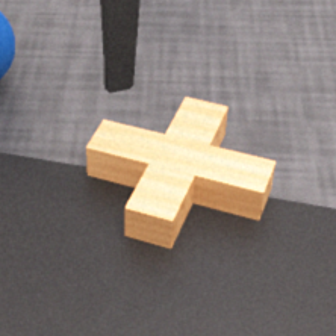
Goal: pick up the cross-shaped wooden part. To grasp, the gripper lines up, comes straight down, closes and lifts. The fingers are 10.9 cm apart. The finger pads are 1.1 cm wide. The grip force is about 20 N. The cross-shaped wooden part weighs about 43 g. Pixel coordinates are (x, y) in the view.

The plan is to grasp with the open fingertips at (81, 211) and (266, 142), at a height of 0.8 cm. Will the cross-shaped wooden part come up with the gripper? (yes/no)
yes
